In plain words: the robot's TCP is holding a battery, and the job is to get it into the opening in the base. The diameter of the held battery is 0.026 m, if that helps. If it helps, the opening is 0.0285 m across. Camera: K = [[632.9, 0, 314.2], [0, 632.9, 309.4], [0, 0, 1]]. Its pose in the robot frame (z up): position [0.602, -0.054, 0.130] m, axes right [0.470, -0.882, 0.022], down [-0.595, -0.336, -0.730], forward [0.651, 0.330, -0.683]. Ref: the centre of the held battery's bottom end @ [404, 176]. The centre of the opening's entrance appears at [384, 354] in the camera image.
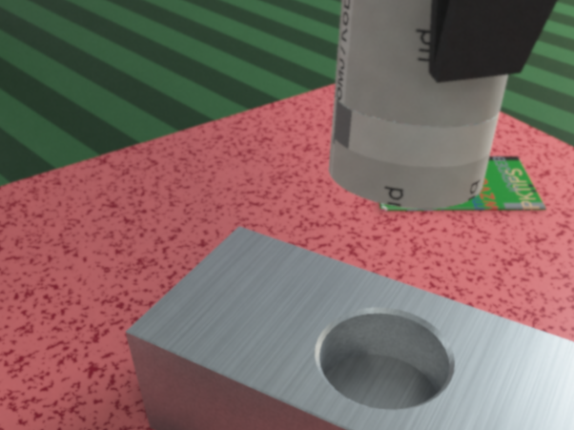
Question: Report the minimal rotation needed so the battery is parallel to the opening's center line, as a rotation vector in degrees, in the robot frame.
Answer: [2, -8, 0]
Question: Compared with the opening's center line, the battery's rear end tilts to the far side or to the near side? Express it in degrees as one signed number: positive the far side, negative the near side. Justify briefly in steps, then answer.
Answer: If it were straight, the battery would be seen about 59° from end-on
It's seen about 68° from end-on
Its rear end leans 68 - 59 = 9° to the far side, so its bottom points to the near side
=> 9
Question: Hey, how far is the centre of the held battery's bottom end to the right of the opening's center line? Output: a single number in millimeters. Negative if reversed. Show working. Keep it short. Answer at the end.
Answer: Bottom at [404, 176], opening at [384, 354]
Gap along the axis ≈ 44.8 mm
Pushed straight in, it lands at [379, 355]
Its miss has a component of 4.5 px left
Scale that way ≈ 4.61 px/mm
Offset = 4.5 / 4.61 = 1.0 mm
=> -1.0
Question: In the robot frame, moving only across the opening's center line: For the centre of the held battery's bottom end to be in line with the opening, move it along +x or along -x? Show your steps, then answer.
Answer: Move right ≈ 1.0 mm, along [0.31, -0.95, 0.00]
Move to the far side ≈ 0.4 mm, along [0.95, 0.31, 0.00]
x: 1.0 × 0.31 + 0.4 × 0.95 = 0.7 mm
=> +x
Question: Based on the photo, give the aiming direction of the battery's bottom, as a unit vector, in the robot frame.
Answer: [-0.14, -0.03, -0.99]
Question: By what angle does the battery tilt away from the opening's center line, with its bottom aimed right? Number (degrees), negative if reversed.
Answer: -1
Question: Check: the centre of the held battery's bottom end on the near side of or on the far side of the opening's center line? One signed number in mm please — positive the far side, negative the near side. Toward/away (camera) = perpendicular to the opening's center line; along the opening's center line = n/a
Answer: -0.4
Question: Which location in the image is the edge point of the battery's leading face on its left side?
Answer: [329, 166]
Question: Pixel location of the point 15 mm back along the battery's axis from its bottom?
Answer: [418, 86]
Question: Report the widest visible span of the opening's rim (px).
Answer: 131
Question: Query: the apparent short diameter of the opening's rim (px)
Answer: 95
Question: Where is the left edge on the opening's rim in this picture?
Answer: [320, 345]
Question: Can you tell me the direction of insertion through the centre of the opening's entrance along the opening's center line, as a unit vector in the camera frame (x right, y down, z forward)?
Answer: [-0.02, 0.73, 0.68]
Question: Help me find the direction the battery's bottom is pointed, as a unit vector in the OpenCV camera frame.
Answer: [-0.06, 0.82, 0.57]
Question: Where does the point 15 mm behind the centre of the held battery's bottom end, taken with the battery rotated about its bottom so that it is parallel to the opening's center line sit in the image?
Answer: [416, 90]
